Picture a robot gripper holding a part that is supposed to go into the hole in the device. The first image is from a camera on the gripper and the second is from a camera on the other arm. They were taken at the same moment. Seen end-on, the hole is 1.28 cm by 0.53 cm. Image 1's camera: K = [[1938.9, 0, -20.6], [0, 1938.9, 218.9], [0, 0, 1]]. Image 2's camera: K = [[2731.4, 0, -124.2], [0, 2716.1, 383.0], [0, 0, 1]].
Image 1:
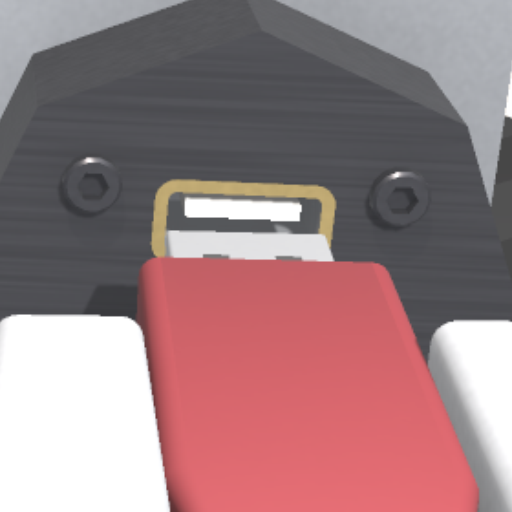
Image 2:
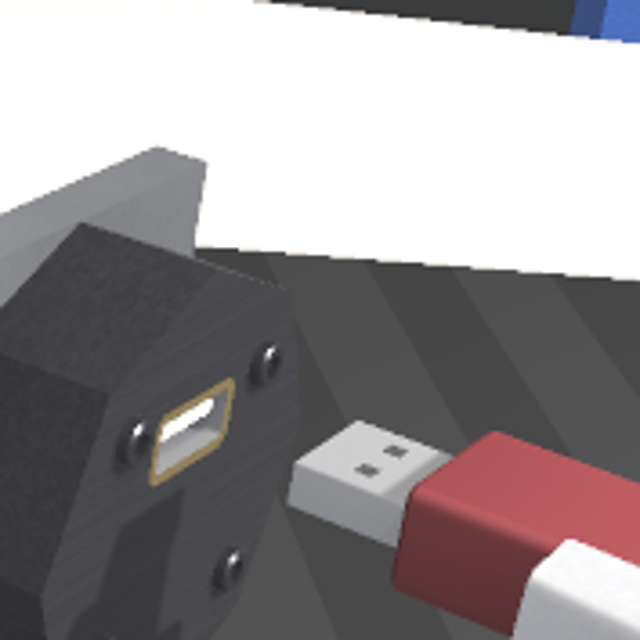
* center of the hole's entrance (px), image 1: [242, 224]
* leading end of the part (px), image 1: [243, 258]
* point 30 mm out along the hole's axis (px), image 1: [297, 386]
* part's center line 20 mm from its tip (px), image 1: [272, 374]
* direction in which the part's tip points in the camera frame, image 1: [0.03, -0.37, 0.93]
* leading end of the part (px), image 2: [321, 461]
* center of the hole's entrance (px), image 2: [192, 431]
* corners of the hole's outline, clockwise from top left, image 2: [163, 426], [229, 386], [220, 436], [154, 477]
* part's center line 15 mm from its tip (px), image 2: [471, 519]
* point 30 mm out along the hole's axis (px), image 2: [486, 541]
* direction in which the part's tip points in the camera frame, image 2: [-0.79, -0.33, 0.52]
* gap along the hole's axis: 14 mm
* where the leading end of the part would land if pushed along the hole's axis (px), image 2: [186, 411]
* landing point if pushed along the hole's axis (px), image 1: [222, 192]
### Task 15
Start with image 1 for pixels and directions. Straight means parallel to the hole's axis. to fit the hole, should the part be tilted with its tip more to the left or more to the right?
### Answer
left
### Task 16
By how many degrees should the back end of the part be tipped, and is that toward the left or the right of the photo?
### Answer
2°, toward the right.
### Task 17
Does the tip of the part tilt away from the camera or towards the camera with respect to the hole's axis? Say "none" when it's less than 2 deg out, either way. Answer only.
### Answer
none
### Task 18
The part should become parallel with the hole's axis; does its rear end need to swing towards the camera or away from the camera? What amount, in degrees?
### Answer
1 deg away
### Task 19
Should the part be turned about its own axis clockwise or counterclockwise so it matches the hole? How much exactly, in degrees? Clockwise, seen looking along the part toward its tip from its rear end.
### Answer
2 deg clockwise
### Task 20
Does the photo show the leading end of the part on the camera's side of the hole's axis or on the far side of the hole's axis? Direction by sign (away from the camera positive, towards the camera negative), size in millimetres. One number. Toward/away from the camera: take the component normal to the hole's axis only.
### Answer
-3
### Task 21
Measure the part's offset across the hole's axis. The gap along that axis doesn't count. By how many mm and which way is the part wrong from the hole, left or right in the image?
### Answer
1 mm left
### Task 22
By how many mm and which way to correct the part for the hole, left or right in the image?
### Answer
1 mm right
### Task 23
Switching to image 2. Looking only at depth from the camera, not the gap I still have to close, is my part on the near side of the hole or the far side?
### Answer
It's on the near side.
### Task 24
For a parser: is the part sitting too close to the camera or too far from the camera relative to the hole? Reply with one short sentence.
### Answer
It is too close to the camera.
